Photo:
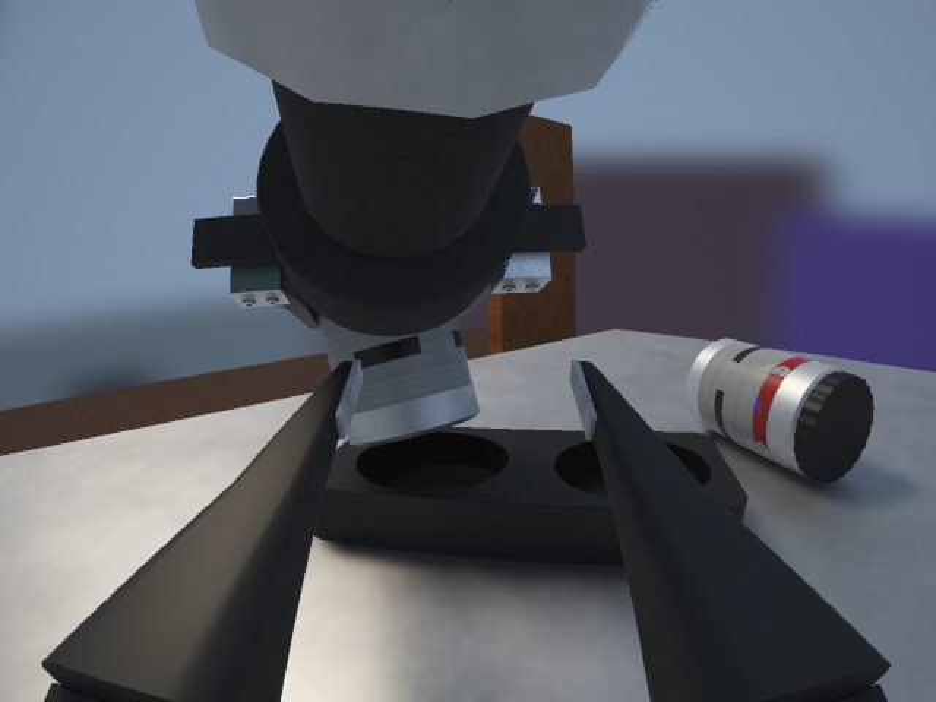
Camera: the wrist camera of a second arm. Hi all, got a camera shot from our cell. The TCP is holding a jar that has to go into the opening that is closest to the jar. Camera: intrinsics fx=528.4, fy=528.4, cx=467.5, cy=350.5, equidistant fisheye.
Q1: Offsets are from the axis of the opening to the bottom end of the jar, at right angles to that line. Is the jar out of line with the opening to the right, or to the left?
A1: left

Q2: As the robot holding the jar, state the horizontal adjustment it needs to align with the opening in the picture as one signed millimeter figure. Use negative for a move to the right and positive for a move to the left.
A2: -7.2 mm

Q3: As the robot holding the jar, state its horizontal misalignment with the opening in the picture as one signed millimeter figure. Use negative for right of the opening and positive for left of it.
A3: +7.2 mm

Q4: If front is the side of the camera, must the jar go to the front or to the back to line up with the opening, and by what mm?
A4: To the front, 3.8 mm.

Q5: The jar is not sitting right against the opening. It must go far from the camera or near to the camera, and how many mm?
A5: Near to the camera, by 3.8 mm.

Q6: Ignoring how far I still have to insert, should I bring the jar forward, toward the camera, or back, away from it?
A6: I should bring it forward.

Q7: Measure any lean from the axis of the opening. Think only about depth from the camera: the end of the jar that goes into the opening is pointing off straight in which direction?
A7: Toward the camera

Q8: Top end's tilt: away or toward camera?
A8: away

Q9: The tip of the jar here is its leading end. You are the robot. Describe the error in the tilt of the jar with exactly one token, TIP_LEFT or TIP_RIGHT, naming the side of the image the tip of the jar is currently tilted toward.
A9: TIP_RIGHT

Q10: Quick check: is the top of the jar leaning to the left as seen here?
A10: Yes.

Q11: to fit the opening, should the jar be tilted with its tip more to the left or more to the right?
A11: left
